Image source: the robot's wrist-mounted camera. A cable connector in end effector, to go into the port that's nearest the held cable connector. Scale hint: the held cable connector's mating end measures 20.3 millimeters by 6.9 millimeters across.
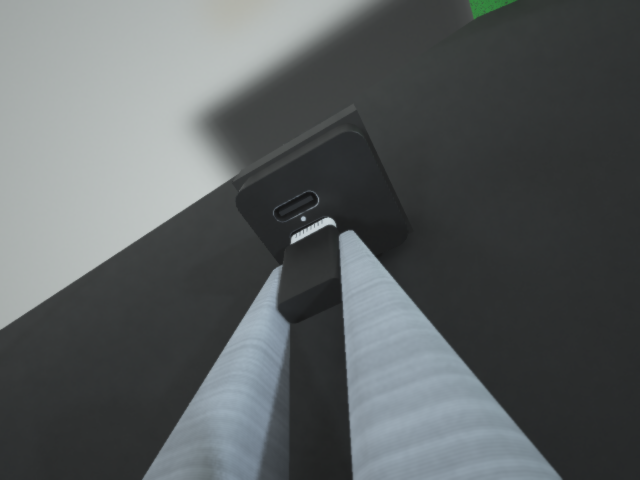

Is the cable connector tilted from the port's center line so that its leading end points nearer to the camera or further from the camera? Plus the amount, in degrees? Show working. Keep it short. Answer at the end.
Leading end at (313,232)
30 mm back along its center line: (313,274)
If it were straight, that would be at (310,276)
The difference has a component of 2.2 px nearer to the camera
At about 2.41 px/mm, that's 2.2 / 2.41 = 0.9 mm
Its back end leans asin(0.9 / 30) = 2° that way, so its leading end points further from the camera
Answer: further, 2°
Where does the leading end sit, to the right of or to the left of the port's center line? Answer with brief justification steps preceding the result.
Leading end at (313,232), port at (311,231)
Gap along the axis ≈ 7.4 mm
Pushed straight in, it lands at (314,224)
Its miss has a component of 2.0 px to the right
Scale that way ≈ 2.27 px/mm
Offset = 2.0 / 2.27 = 0.9 mm
Answer: right
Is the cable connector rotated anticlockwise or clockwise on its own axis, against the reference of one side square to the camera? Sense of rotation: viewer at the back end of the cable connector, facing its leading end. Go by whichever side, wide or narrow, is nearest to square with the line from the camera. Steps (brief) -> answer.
Across its leading end, its midline runs from (293,243) to (334,221)
Square to the camera, that would run from (289,232) to (337,232)
So it's rolled about 31° anticlockwise
Answer: anticlockwise
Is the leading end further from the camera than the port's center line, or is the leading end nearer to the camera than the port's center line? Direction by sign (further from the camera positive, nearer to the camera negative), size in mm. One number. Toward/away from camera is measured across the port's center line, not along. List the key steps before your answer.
Leading end at (313,232), port at (311,231)
Gap along the axis ≈ 7.4 mm
Pushed straight in, it lands at (314,224)
Its miss has a component of 6.6 px nearer to the camera
Scale that way ≈ 2.0 px/mm
Offset = 6.6 / 2.0 = 3.3 mm
Answer: -3.3
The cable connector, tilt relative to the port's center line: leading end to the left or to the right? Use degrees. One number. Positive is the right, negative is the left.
-2
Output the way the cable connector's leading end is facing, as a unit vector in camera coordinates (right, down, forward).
[-0.02, -0.48, 0.88]
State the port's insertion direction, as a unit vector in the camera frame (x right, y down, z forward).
[0.02, -0.51, 0.86]
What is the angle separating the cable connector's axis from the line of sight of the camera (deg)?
28°
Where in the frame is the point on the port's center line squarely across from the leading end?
(310,239)
